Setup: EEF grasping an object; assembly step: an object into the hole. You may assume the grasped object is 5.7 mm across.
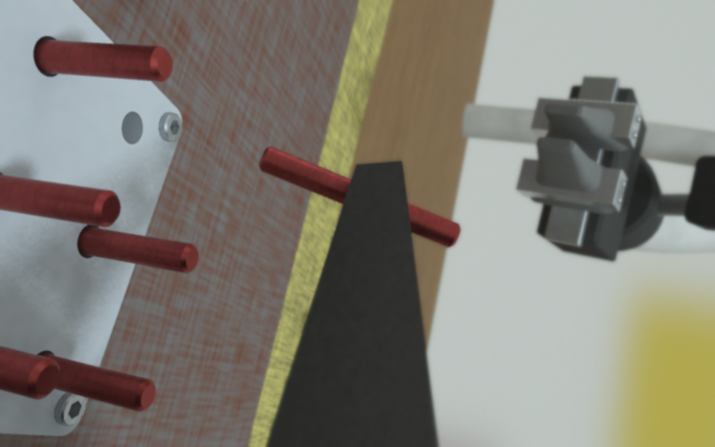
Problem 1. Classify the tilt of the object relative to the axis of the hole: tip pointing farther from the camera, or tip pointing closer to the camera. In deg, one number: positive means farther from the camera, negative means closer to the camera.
-18

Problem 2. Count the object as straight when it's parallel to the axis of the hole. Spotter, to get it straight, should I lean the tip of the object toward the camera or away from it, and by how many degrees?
Away from the camera, 18°

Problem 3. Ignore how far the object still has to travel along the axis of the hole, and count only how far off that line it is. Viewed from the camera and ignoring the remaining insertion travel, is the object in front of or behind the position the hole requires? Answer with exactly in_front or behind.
behind

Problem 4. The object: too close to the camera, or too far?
Too far

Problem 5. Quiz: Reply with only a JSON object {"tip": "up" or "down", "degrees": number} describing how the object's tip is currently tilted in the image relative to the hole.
{"tip": "up", "degrees": 16}

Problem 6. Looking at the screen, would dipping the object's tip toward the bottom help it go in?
Yes

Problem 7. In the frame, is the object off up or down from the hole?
down

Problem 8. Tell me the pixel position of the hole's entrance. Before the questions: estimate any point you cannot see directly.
(132, 128)

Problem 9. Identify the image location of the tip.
(262, 157)

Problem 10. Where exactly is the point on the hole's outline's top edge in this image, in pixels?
(133, 111)

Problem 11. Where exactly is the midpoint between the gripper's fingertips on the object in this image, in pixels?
(383, 193)

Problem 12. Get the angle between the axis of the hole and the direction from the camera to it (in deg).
52°

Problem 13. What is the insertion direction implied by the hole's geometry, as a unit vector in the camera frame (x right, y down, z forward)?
[-0.95, -0.13, 0.29]

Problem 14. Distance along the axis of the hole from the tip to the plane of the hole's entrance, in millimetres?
27 mm

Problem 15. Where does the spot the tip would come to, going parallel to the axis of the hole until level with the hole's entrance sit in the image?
(152, 144)

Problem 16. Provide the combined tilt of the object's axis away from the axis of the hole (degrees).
24°
